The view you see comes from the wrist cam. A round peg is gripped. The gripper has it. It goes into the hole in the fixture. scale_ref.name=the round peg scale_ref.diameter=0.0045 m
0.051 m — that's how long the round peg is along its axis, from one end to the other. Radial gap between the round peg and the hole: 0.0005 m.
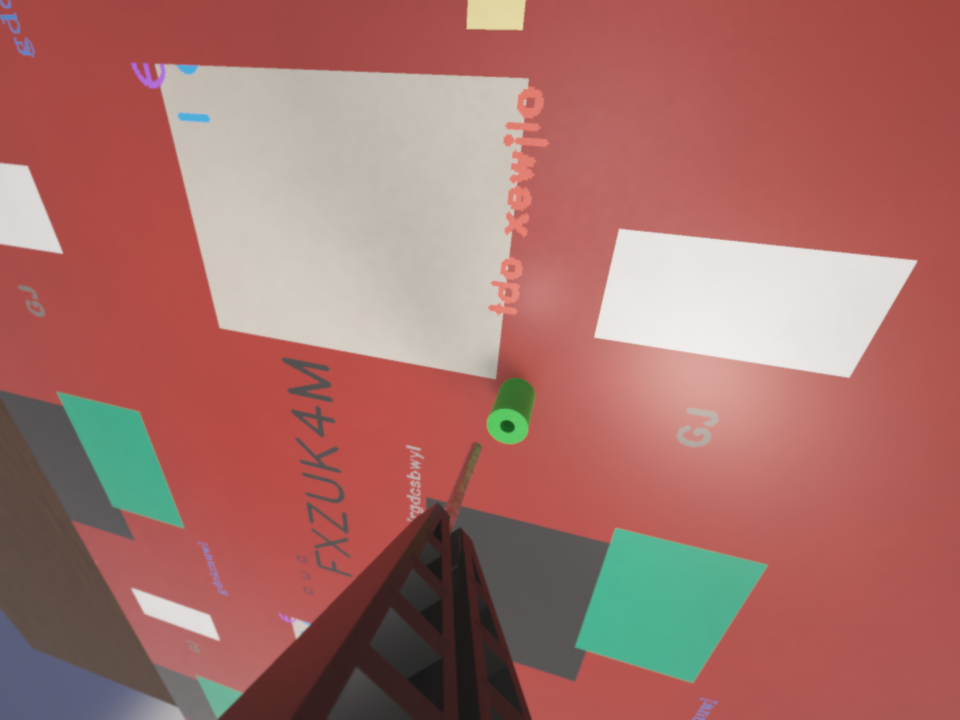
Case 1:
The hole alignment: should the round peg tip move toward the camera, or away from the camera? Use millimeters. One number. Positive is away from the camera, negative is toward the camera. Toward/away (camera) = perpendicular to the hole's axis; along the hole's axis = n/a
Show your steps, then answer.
Tip at (476, 447), hole at (507, 426)
Gap along the axis ≈ 1.5 mm
Pushed straight in, it lands at (477, 444)
Its miss has a component of 27.1 px away from the camera
Scale that way ≈ 2.12 px/mm
Offset = 27.1 / 2.12 = 12.8 mm
Answer: -12.8
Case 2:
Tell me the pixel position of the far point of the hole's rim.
(505, 432)
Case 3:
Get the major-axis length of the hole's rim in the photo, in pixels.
15 px
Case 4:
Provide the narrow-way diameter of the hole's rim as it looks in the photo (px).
12 px
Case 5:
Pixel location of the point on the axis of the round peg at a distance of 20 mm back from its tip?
(462, 483)
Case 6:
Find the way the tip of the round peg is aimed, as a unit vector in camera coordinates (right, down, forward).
[0.24, -0.42, 0.88]
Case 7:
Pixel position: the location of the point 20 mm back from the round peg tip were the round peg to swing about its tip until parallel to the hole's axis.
(462, 483)
